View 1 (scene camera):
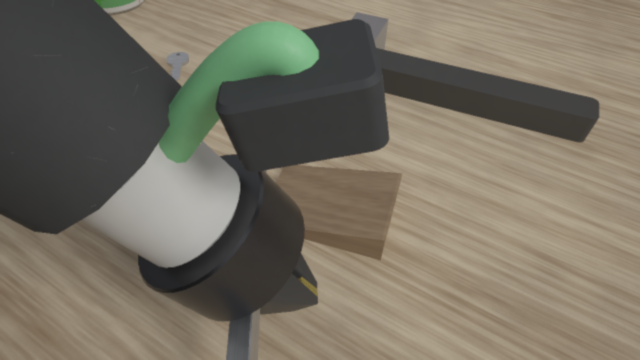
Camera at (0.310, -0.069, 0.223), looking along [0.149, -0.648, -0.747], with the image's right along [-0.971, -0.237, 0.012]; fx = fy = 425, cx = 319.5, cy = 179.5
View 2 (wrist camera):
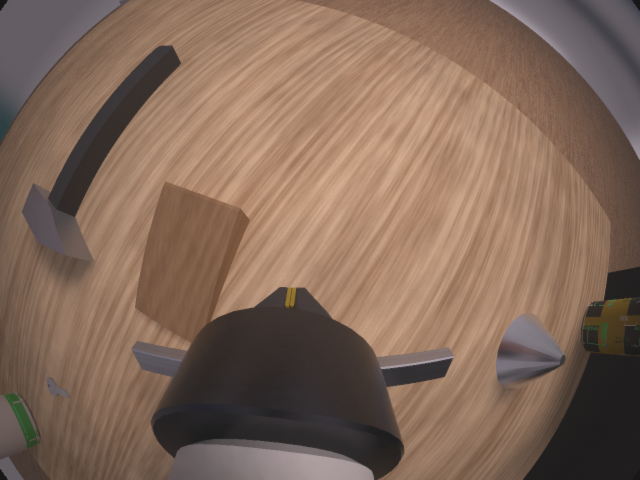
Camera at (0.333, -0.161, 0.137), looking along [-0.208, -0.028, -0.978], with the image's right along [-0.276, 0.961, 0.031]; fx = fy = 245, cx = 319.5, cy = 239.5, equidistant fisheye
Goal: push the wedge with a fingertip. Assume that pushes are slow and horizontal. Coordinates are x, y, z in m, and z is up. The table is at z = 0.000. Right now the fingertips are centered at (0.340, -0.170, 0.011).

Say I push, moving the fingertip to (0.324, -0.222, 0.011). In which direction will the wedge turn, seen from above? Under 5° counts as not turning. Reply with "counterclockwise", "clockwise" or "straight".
counterclockwise
